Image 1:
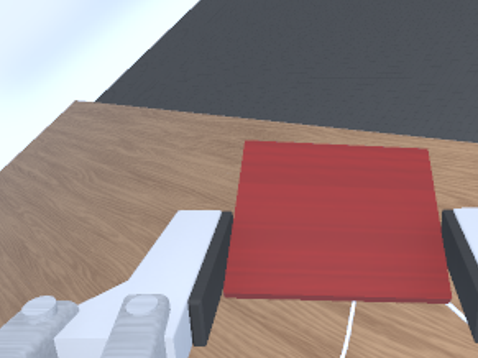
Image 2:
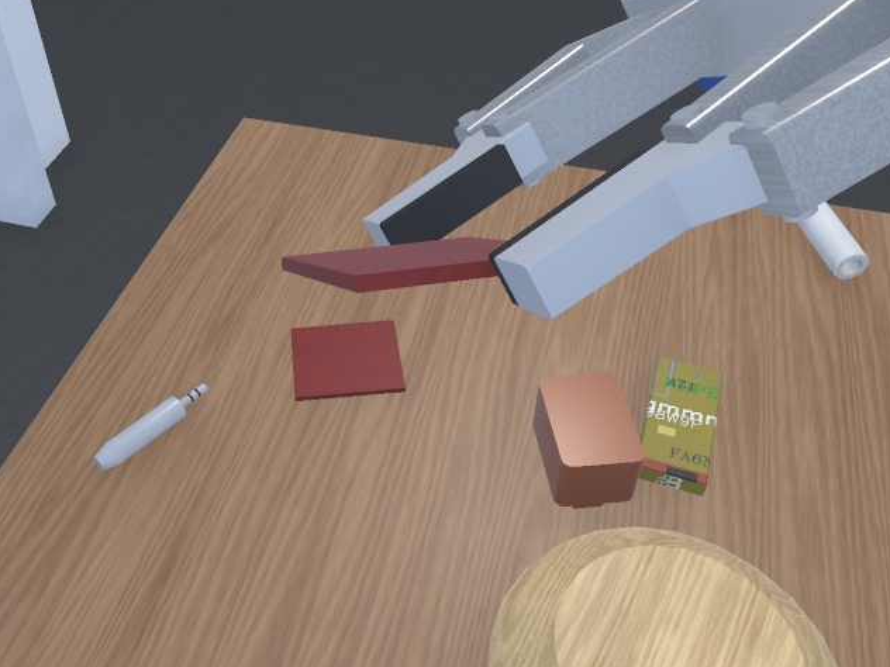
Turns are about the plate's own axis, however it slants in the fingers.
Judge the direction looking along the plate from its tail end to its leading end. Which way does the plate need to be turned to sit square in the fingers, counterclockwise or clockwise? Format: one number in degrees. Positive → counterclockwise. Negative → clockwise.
+4

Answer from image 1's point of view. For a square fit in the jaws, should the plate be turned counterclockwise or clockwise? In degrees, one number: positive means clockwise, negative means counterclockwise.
-4

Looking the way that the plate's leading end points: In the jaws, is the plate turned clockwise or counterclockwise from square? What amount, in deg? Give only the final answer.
clockwise, 4 degrees

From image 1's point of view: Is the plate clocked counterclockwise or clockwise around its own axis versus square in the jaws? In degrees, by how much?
clockwise, 4 degrees
